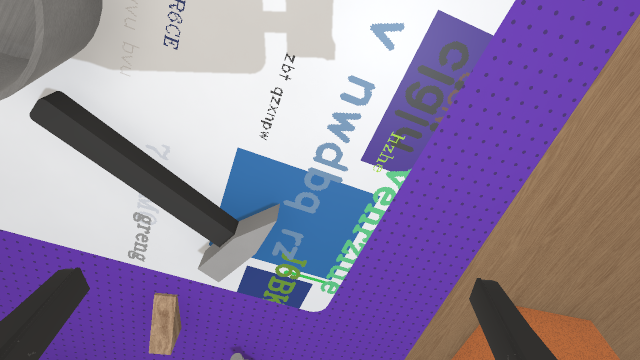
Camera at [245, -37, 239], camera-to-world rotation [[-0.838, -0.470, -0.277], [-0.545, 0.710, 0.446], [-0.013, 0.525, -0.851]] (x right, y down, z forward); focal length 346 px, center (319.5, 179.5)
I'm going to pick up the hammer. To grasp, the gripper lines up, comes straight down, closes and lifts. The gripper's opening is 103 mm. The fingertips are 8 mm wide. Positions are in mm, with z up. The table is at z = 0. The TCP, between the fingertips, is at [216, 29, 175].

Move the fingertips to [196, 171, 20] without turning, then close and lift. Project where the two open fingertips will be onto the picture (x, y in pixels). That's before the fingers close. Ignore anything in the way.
[176, 244] and [298, 247]

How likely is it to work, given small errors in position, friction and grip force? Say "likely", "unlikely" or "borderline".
likely
